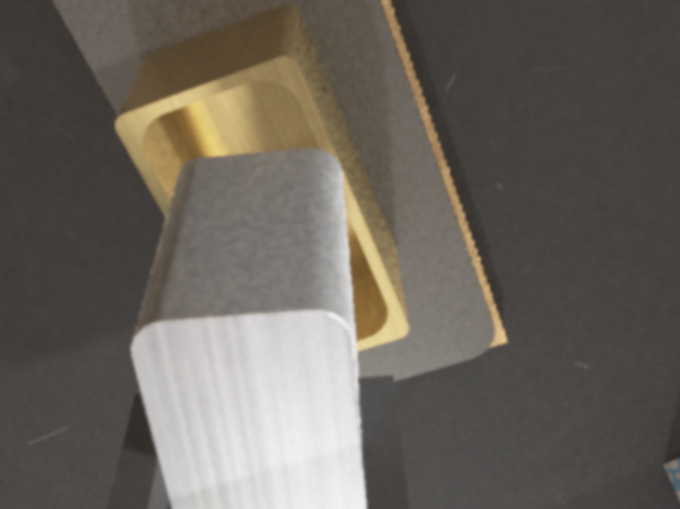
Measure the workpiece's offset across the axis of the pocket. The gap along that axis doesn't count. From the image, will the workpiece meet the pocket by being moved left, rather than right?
Yes
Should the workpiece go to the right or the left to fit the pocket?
It should go to the left.
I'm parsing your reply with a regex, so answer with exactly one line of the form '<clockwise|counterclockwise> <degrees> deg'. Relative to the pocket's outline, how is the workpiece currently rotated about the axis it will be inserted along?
clockwise 16 deg
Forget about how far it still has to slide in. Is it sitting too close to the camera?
Yes
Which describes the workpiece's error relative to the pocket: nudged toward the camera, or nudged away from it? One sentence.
It's nudged toward the camera.
